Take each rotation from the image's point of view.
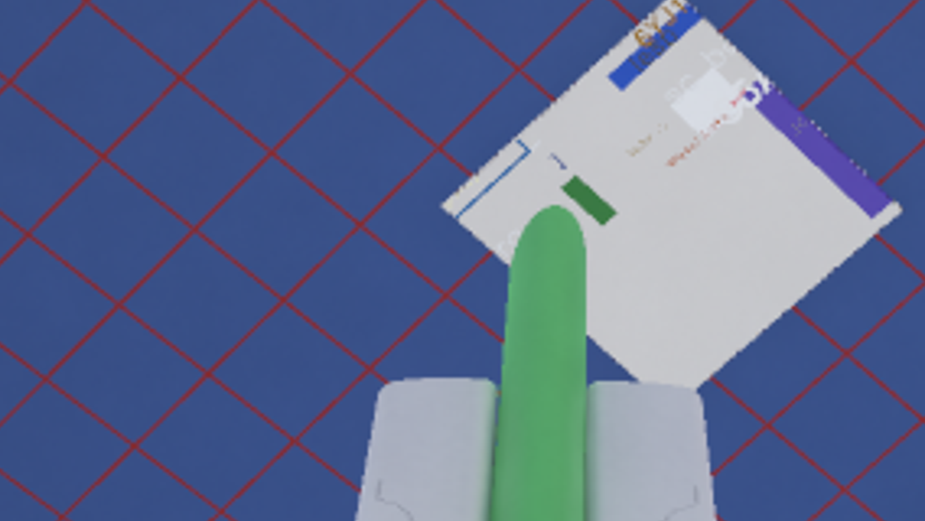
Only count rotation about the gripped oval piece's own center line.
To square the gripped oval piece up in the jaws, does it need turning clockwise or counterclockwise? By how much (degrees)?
6° counterclockwise

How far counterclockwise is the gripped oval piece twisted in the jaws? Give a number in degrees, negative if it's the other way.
-6

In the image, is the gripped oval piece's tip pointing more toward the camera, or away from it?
away
